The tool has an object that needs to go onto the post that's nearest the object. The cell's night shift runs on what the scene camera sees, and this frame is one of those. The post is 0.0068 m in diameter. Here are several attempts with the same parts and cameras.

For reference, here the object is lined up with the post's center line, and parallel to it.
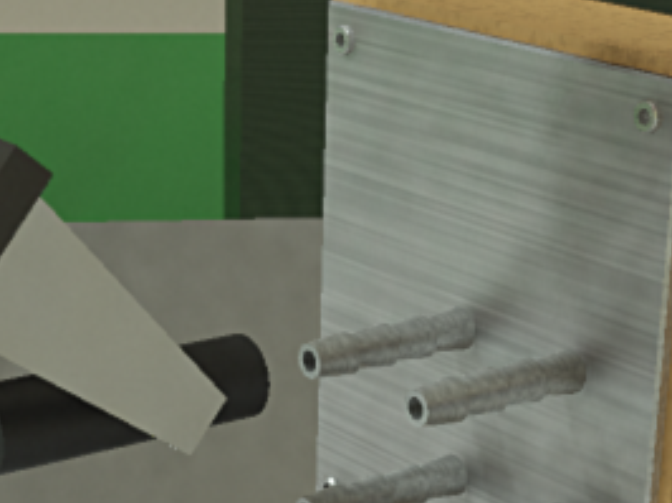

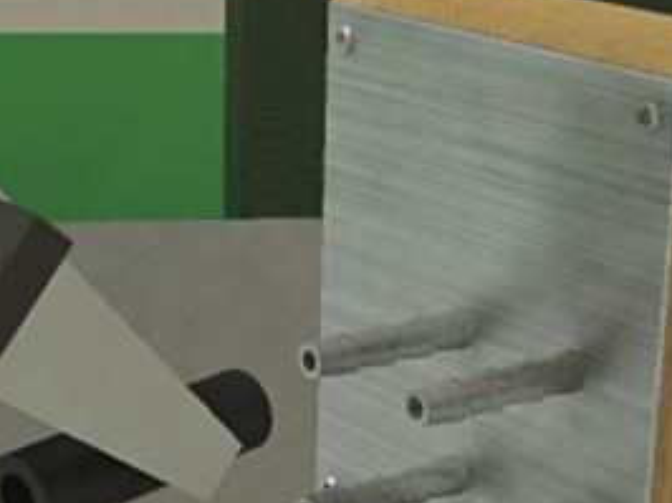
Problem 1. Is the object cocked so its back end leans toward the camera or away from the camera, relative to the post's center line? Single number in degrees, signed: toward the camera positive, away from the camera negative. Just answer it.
8.8
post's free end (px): (309, 361)
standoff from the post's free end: 10 mm
